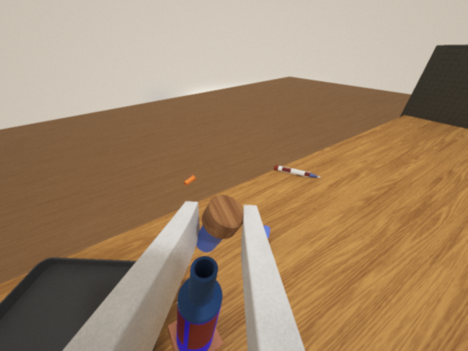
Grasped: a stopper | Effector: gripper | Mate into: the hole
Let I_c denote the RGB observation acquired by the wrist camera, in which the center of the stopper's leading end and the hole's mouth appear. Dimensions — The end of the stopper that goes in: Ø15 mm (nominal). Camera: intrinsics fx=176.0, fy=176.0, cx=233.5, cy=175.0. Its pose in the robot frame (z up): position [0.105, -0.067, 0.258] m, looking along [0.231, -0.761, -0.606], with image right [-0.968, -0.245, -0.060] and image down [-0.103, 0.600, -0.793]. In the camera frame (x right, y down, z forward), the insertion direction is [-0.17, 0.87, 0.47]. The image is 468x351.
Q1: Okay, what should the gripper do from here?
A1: Tilt the stopper's tail end 16° to the left and 9° away from the viewer, pivoting on its tip. Move the stopper 1.5 mm to the right and 8.6 mm away from the viewer. Then guide it straight in.
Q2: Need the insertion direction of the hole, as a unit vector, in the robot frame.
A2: [0.18, 0.20, -0.96]
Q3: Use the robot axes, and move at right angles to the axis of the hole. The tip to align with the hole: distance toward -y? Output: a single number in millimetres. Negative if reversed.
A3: +8.6
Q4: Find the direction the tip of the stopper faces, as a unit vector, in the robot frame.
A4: [0.47, 0.11, -0.87]
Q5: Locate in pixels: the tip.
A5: [205, 241]
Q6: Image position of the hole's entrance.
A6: [204, 268]
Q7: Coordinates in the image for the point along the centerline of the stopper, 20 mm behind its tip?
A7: [218, 224]
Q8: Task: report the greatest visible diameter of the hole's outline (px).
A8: 21
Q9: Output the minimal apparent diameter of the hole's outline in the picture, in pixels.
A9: 19
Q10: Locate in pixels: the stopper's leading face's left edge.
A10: [195, 239]
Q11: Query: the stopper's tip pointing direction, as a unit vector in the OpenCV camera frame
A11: [-0.43, 0.71, 0.56]
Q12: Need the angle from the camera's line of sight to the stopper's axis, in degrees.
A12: 34
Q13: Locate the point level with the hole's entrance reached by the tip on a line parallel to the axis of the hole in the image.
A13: [200, 279]
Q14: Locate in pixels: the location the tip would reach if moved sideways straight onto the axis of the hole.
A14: [209, 231]
